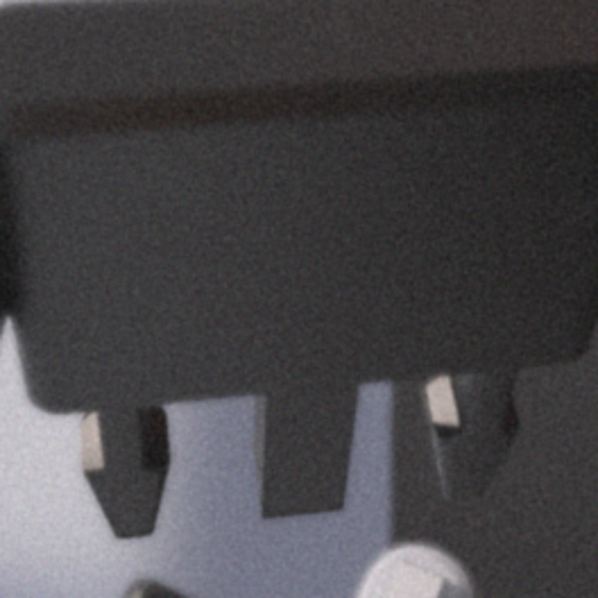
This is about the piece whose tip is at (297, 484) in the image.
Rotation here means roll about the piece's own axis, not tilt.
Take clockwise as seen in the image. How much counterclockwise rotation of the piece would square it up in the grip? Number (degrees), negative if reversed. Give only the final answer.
-9
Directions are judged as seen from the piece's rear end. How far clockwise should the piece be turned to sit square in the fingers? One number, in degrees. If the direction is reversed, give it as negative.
9
